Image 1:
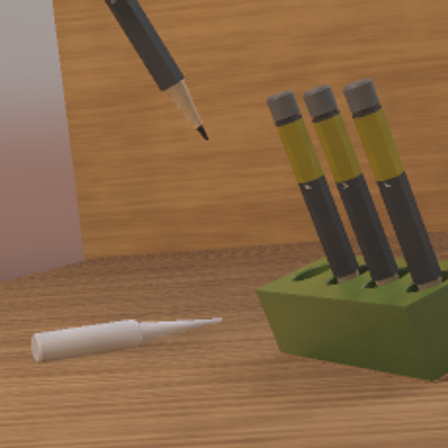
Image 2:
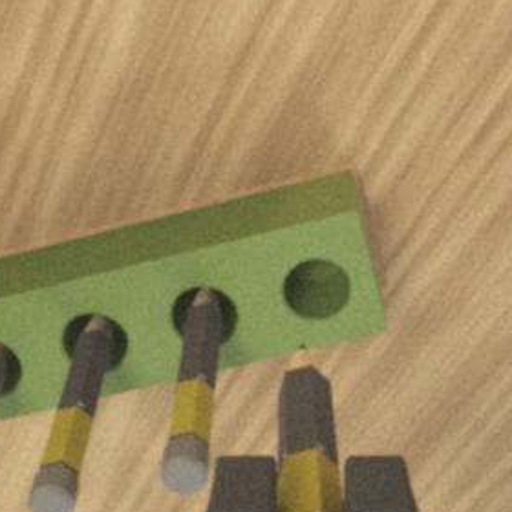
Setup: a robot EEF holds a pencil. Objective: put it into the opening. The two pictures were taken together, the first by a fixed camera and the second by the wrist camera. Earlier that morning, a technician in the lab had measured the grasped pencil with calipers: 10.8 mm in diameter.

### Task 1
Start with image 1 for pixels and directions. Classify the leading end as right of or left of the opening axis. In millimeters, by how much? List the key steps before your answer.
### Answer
Leading end at x=207, y=140, opening at x=312, y=271
Gap along the axis ≈ 66.2 mm
Pushed straight in, it lands at x=268, y=292
Its miss has a component of 48.2 px left
Scale that way ≈ 2.44 px/mm
Offset = 48.2 / 2.44 = 19.8 mm
Answer: 19.8 mm left

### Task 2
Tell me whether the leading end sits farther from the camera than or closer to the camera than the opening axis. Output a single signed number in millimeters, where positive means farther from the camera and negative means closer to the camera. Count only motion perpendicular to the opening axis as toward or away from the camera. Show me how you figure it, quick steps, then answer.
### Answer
Image 1: leading end at x=207, y=140, opening at x=312, y=271
Image 2: leading end at x=302, y=346, opening at x=316, y=290
Let g be the gap along the axis, d the offset away from image 1's camera, and s the offset to the right in image 1
s ≈ -19.8 mm
In image 1 it looks 63.3 mm out along the axis: 0.98 g + 0.21 d = 63.3
In image 2 it looks -3.5 mm across the axis (right is positive): 0.98 d - 0.17 s = -3.5
Solving: g = 66.1 mm, d = -7.0 mm
Answer: -7.0

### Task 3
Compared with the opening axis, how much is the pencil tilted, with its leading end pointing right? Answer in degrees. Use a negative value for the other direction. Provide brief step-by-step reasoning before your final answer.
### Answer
Leading end at x=207, y=140
50 mm back along its center line: x=137, y=27
If it were straight, that would be at x=158, y=18
The difference has a component of 22.8 px left
At about 2.61 px/mm, that's 22.8 / 2.61 = 8.7 mm
Its rear end leans asin(8.7 / 50) = 10° that way, so its leading end points right
Answer: 10

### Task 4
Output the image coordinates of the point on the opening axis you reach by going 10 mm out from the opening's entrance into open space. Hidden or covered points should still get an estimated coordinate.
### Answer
x=303, y=249

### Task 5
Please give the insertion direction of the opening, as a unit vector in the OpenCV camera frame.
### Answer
[0.33, 0.90, 0.30]

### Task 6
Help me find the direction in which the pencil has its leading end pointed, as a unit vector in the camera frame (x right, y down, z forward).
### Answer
[0.48, 0.82, 0.32]

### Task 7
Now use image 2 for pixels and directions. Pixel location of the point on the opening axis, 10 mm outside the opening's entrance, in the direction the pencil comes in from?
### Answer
x=317, y=308

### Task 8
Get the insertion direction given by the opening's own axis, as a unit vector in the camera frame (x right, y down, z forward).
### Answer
[0.01, -0.55, 0.84]

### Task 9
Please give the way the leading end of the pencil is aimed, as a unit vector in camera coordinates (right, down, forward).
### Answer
[0.00, -0.39, 0.92]

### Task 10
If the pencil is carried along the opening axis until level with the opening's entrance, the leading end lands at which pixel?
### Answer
x=300, y=221
